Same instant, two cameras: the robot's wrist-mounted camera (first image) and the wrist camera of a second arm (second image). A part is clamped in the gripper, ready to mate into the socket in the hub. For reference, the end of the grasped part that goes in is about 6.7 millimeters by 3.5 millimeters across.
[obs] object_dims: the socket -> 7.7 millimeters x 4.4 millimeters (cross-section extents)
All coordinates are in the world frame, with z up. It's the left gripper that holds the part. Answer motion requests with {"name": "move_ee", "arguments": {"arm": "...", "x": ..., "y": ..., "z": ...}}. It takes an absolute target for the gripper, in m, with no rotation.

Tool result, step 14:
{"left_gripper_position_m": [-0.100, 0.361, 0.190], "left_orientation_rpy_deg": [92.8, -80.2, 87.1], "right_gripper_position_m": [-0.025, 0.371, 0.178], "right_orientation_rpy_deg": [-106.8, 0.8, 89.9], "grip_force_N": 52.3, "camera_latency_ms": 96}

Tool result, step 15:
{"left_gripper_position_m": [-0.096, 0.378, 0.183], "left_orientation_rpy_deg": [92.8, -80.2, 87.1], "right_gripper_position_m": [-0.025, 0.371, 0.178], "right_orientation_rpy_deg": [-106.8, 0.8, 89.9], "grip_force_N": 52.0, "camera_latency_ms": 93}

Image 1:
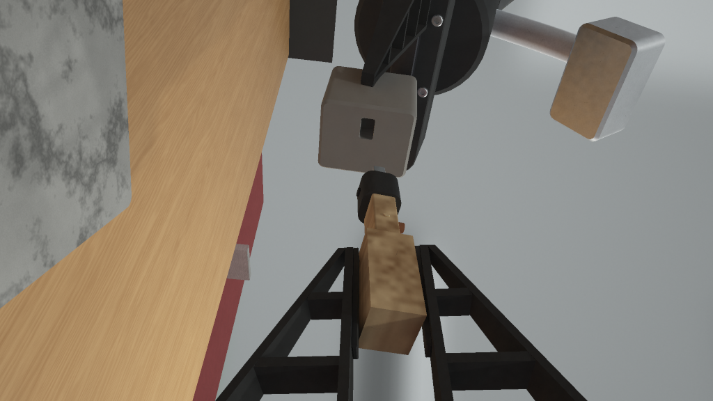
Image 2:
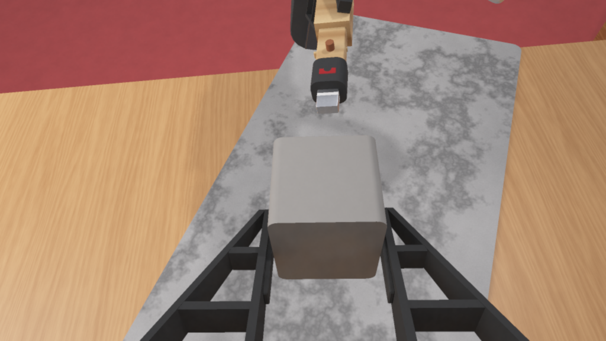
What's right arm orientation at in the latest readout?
[-106.8, 0.8, 89.9]
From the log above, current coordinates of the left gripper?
[-0.096, 0.378, 0.183]
